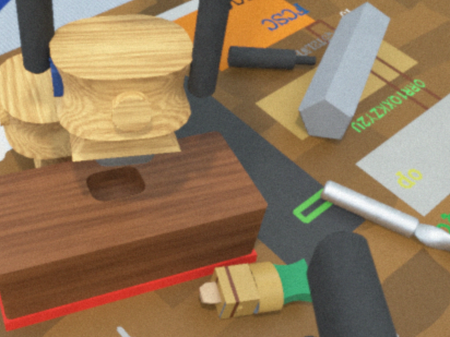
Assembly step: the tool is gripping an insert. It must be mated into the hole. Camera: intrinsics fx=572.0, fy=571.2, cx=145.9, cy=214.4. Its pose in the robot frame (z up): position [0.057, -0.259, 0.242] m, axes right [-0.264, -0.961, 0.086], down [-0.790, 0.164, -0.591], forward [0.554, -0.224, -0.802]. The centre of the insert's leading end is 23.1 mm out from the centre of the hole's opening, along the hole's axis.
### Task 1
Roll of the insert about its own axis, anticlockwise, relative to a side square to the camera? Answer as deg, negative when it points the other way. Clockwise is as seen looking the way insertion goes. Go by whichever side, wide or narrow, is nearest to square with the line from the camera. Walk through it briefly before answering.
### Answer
Across its leading end, its midline runs from (95, 155) to (151, 150)
Square to the camera, that would run from (95, 153) to (151, 152)
So it's rolled about 7° anticlockwise
So: 7
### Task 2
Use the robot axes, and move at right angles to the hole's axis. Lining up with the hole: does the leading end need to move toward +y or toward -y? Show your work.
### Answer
Move to the right ≈ -3.1 mm, along [-0.26, -0.97, 0.03]
Move further from the camera ≈ 4.1 mm, along [0.96, -0.26, -0.08]
y: -3.1 × -0.97 + 4.1 × -0.26 = 1.9 mm
So: +y
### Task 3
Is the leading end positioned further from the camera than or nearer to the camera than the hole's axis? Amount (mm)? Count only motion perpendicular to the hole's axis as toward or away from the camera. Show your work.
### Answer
Leading end at (123, 152), hole at (115, 183)
Gap along the axis ≈ 23.1 mm
Pushed straight in, it lands at (122, 189)
Its miss has a component of 6.3 px nearer to the camera
Scale that way ≈ 1.56 px/mm
Offset = 6.3 / 1.56 = 4.0 mm
So: nearer, 4.0 mm
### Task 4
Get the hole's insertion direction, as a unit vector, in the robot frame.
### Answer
[-0.09, -0.01, -1.00]
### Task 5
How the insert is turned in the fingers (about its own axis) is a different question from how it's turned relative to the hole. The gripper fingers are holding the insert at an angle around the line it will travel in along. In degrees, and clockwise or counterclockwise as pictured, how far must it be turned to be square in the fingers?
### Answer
18 degrees, clockwise
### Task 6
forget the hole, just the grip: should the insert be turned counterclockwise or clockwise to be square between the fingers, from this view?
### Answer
clockwise
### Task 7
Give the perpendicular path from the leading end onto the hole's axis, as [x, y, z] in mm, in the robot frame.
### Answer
[4.7, 1.9, -0.4]
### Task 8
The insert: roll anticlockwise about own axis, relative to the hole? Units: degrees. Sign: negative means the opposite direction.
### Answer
-11
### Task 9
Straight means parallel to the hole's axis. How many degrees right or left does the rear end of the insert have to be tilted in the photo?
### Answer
3° right.
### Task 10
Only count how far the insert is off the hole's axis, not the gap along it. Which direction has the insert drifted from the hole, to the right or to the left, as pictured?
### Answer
It has drifted to the right.
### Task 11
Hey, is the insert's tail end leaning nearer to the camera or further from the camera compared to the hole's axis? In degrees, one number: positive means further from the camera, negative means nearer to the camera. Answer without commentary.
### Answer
6
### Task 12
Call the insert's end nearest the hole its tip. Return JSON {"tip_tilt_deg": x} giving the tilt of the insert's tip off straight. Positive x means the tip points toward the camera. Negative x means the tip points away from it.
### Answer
{"tip_tilt_deg": 6}
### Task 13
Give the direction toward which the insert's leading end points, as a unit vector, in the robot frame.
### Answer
[-0.20, -0.02, -0.98]
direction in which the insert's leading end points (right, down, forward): [-0.01, 0.73, 0.68]
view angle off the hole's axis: 44°
